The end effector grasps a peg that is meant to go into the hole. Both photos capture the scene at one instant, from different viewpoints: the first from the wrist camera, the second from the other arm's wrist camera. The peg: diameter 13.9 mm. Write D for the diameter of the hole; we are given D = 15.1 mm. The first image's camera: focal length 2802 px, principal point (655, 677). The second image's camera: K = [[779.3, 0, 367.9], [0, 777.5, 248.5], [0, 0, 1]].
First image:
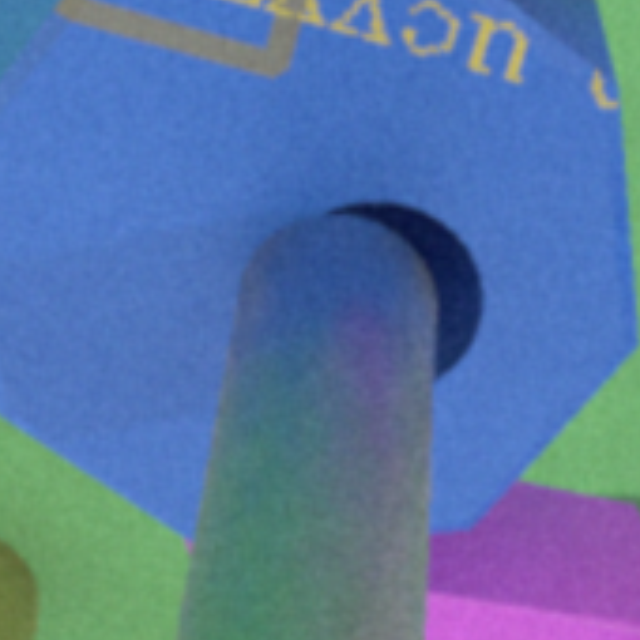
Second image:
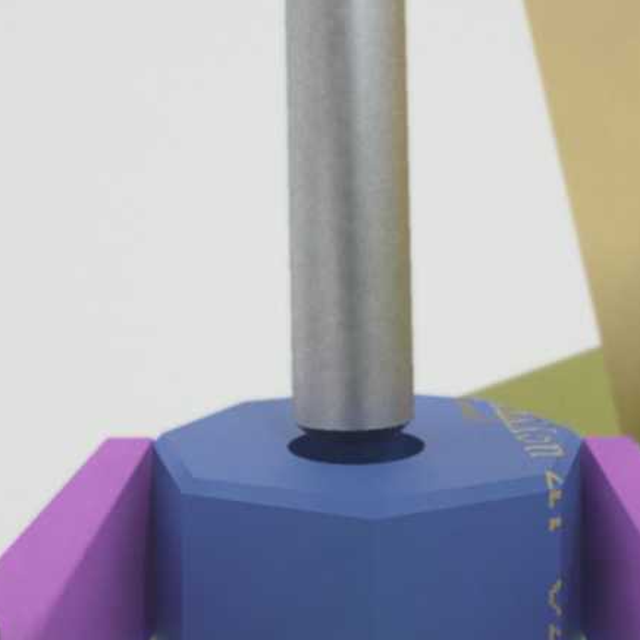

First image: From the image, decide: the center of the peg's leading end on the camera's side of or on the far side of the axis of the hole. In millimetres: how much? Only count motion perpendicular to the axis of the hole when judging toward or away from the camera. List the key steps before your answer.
The first image: tip at (338, 295), hole at (377, 300)
The second image: tip at (353, 434), hole at (356, 444)
Let g be the gap along the axis, d the offset away from the first image's camera, and s the offset to the right in the first image
s ≈ -2.8 mm
In the first image it looks -0.4 mm out along the axis: 0.4 g + 0.92 d + 0.02 s = -0.4
In the second image it looks 1.1 mm out along the axis: 0.97 g - 0.07 d - 0.25 s = 1.1
Solving: g = 0.4 mm, d = -0.5 mm
Final answer: 0.5 mm to the camera's side
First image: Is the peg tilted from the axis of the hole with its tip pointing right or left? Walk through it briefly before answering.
Tip at (338, 295)
30 mm back along its center line: (317, 490)
If it were straight, that would be at (338, 488)
The difference has a component of 20.5 px left
At about 16.27 px/mm, that's 20.5 / 16.27 = 1.3 mm
Its tail end leans asin(1.3 / 30) = 2° that way, so its tip points right
Final answer: Right
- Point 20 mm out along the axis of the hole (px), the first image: (381, 423)
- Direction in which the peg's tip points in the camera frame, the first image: [-0.05, -0.52, 0.85]
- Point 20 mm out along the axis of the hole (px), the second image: (355, 263)
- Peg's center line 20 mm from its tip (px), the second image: (350, 259)
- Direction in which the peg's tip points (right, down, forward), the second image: [0.02, 1.00, -0.02]
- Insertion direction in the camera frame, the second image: [0.00, 1.00, 0.02]
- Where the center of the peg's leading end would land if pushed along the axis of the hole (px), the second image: (353, 438)
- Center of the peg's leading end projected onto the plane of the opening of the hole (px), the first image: (338, 293)
